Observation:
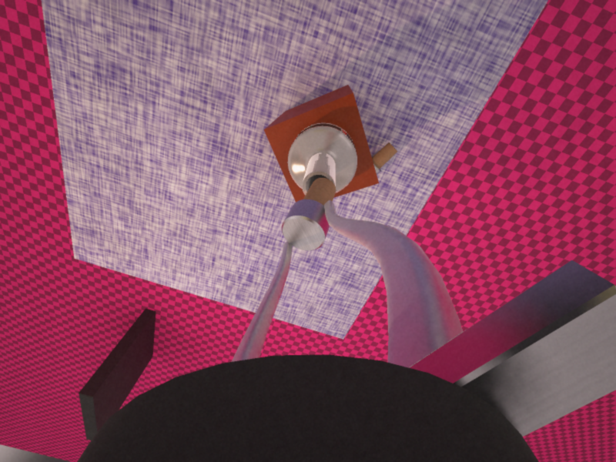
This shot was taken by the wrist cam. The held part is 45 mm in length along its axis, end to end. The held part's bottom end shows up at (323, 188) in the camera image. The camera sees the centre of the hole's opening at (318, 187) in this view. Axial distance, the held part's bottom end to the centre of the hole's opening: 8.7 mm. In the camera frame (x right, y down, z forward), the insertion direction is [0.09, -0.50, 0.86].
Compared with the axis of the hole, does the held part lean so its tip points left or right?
right
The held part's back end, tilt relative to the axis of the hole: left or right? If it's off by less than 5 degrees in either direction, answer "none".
left
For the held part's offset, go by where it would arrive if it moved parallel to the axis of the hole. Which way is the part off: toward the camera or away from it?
Toward the camera, 2.9 mm.
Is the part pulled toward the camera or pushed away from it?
pulled
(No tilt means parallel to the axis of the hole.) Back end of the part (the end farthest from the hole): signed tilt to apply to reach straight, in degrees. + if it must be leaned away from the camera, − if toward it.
-12.4°
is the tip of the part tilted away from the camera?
no
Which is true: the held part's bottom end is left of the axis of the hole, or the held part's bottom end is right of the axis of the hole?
right
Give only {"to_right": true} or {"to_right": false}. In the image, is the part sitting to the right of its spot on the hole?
{"to_right": true}
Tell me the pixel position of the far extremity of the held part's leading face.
(322, 198)
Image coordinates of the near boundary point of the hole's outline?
(320, 174)
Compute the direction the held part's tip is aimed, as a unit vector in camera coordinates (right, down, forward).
[0.28, -0.64, 0.72]
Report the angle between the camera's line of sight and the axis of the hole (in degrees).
21.4 degrees
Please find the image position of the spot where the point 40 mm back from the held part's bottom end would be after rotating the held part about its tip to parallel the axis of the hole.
(320, 217)
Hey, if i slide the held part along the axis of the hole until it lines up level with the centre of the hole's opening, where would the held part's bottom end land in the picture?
(324, 183)
